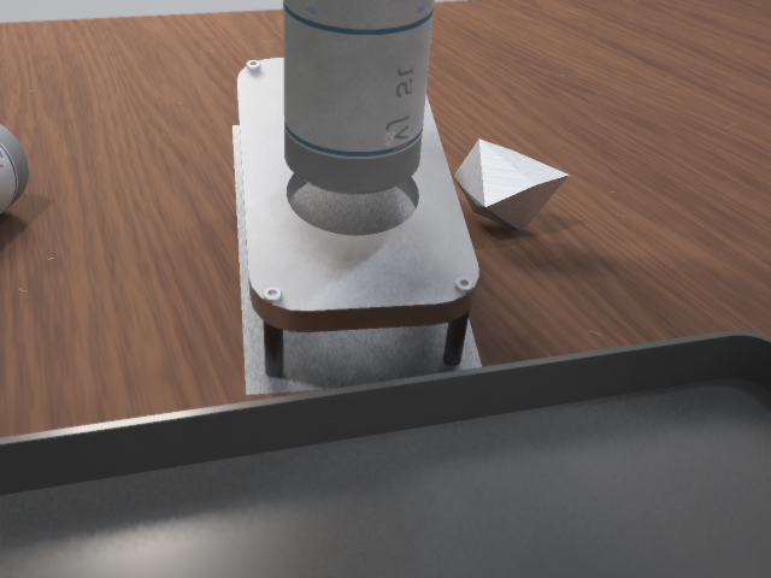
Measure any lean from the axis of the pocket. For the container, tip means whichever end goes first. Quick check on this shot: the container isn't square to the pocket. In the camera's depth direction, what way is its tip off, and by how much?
Toward the camera, 6.4°
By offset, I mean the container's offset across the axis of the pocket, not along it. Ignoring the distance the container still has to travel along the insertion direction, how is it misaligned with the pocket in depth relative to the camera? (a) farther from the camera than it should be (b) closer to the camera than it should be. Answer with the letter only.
b
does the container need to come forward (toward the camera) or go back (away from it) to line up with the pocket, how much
back, 5 mm
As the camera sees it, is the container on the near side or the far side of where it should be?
the near side
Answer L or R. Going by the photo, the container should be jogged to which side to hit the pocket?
R
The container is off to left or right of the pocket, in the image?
Left
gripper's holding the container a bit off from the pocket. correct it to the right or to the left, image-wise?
to the right
